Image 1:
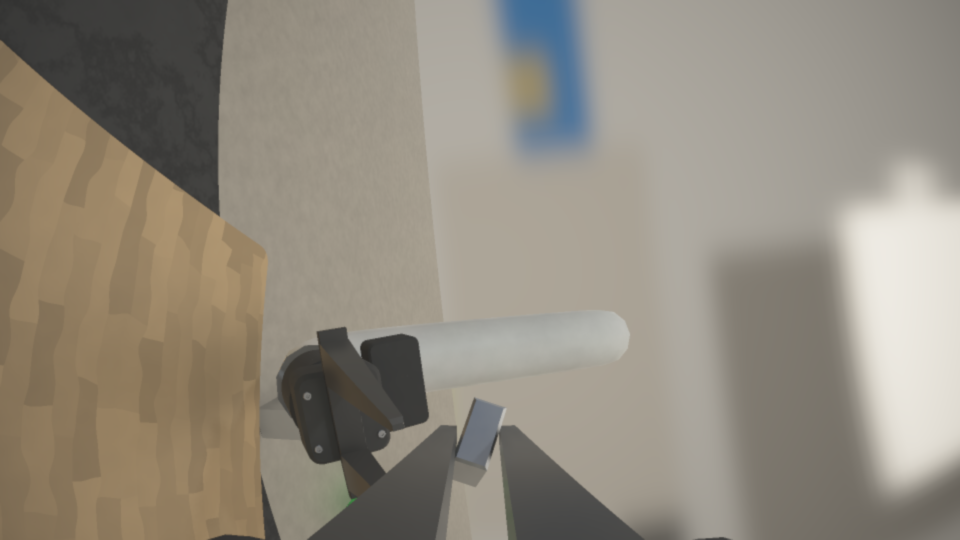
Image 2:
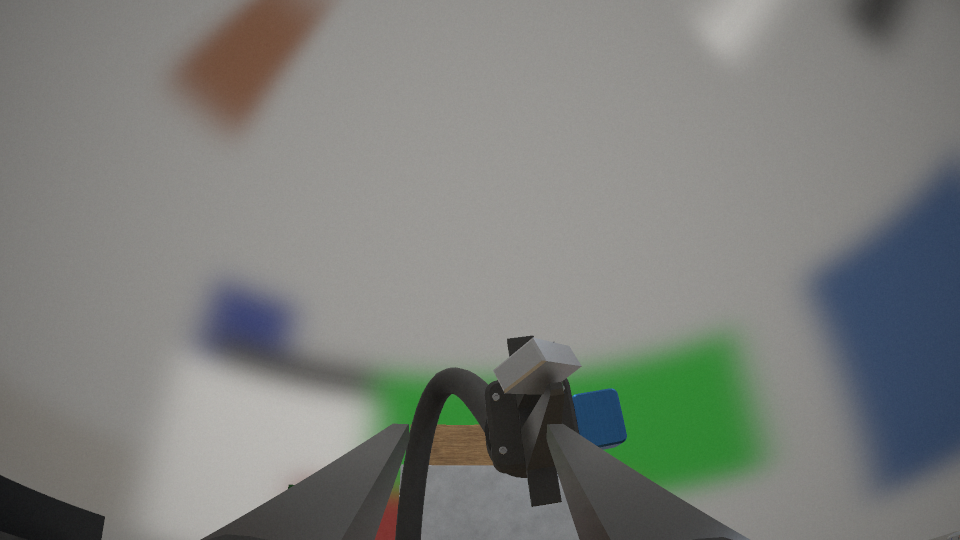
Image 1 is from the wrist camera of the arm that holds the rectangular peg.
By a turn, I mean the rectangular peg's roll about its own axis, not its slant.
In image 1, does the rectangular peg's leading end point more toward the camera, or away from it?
away
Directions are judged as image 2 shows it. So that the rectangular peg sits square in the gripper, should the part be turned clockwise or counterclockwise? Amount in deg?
17° clockwise
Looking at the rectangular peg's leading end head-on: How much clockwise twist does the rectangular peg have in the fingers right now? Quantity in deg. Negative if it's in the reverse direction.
-17
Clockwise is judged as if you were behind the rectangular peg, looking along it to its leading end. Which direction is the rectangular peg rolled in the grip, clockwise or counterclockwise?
clockwise
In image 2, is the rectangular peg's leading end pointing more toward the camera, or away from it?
toward
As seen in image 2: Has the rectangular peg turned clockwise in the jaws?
no
